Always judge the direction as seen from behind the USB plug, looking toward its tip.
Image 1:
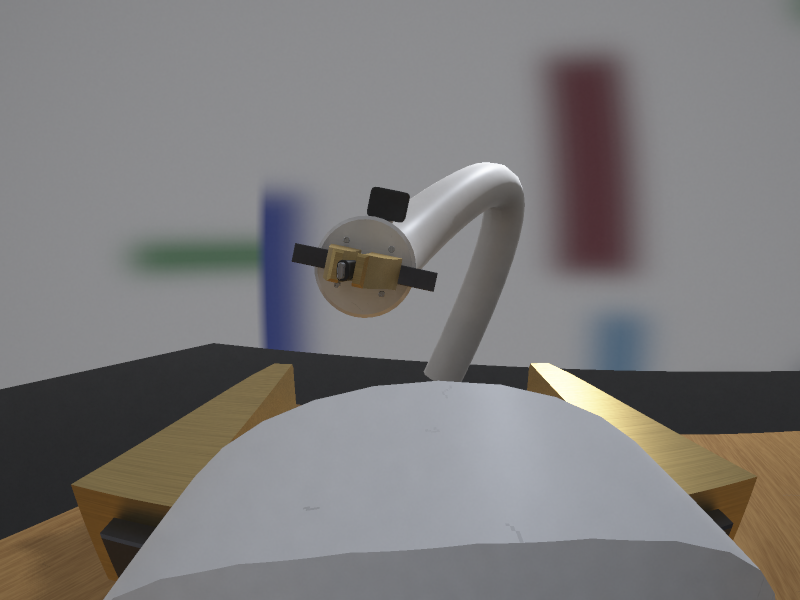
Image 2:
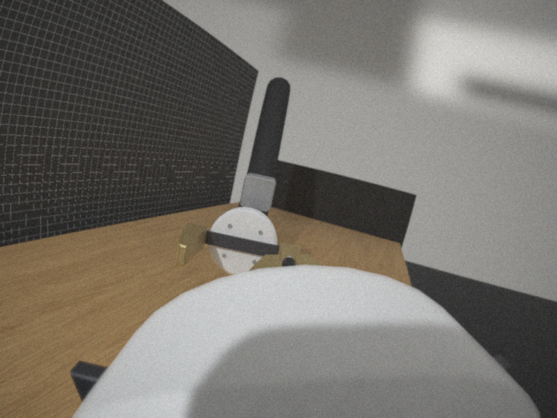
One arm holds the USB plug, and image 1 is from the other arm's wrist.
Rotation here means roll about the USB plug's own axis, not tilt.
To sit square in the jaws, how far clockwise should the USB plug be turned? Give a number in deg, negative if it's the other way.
-8
